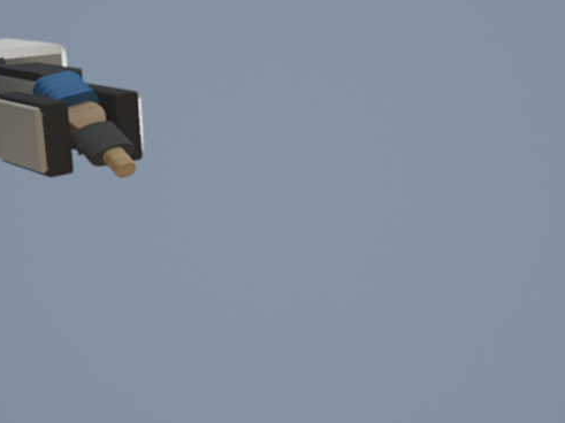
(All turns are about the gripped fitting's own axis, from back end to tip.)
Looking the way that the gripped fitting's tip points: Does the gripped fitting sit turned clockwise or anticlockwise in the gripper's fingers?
Clockwise

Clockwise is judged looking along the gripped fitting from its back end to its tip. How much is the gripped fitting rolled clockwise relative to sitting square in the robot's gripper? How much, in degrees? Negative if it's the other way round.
11

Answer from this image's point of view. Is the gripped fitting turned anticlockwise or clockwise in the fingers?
Anticlockwise
